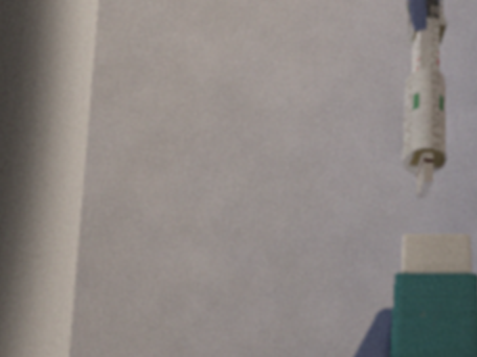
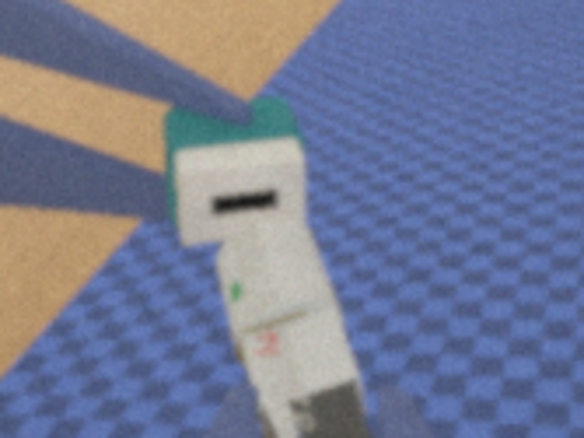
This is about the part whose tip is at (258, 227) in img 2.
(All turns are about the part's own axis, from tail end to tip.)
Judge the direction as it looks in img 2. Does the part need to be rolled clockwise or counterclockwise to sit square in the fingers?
clockwise
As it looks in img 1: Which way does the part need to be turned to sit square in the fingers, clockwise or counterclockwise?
counterclockwise
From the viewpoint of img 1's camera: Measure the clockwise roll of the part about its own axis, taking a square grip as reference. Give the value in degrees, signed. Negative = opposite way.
11
